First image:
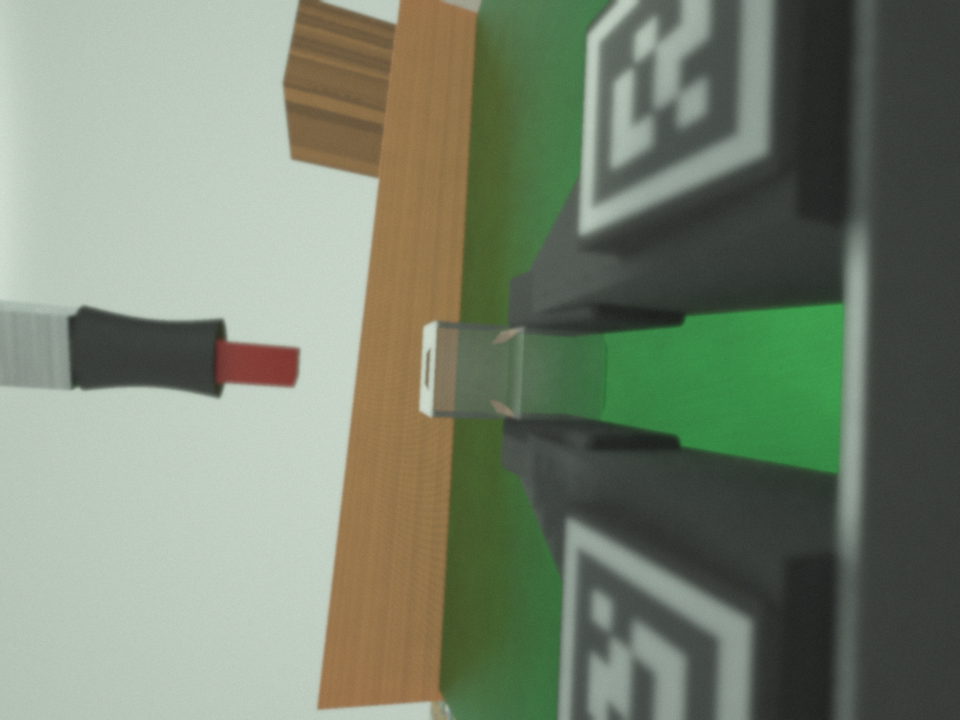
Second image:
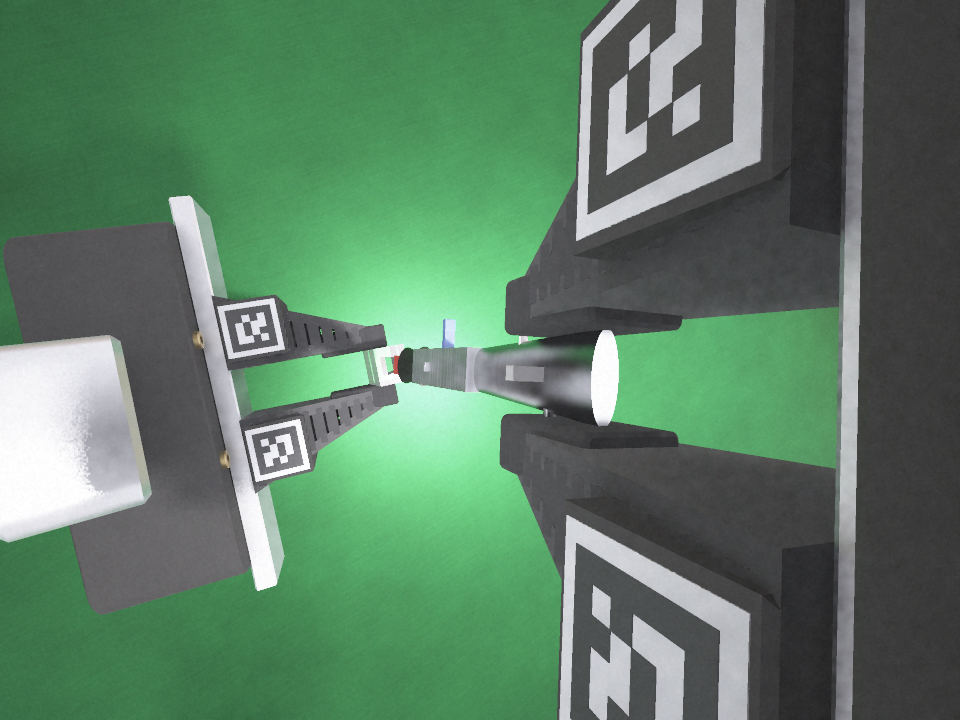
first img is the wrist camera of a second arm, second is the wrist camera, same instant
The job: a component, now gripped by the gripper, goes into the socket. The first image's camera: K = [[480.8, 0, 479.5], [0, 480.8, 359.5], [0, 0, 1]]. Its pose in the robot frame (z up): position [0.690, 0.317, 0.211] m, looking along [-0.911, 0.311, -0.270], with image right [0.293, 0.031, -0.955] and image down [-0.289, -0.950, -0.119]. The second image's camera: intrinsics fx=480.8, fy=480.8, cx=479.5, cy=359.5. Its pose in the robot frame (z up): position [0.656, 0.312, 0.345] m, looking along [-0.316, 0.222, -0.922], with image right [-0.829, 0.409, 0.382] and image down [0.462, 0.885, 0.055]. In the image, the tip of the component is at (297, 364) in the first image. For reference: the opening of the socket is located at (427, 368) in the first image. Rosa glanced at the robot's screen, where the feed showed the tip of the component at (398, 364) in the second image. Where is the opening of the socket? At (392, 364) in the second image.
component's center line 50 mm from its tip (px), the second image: (476, 369)
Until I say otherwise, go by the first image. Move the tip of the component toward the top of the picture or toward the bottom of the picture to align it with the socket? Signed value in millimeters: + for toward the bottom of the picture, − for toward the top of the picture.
0
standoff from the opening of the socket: 15 mm
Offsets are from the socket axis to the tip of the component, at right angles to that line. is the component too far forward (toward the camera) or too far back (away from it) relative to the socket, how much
too far forward, 1 mm
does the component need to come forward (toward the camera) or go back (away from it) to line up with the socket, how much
back, 1 mm
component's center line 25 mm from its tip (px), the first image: (45, 345)
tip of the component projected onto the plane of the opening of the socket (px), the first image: (429, 370)
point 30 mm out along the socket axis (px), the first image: (157, 355)
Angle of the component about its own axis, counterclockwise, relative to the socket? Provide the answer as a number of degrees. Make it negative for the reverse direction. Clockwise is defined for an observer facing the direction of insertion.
-13.9
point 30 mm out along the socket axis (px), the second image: (416, 364)
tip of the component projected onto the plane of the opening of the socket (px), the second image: (387, 364)
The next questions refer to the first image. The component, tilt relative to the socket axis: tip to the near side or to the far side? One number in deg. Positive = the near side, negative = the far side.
3.3
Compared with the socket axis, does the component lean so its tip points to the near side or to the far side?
near side
